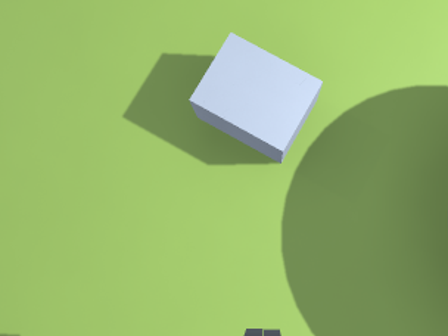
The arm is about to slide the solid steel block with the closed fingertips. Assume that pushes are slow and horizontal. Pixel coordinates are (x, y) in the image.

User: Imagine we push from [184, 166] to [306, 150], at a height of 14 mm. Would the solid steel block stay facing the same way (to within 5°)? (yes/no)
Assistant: no

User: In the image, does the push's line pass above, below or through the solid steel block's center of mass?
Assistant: Below it

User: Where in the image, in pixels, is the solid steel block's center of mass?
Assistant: [256, 100]

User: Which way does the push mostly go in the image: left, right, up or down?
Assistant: right
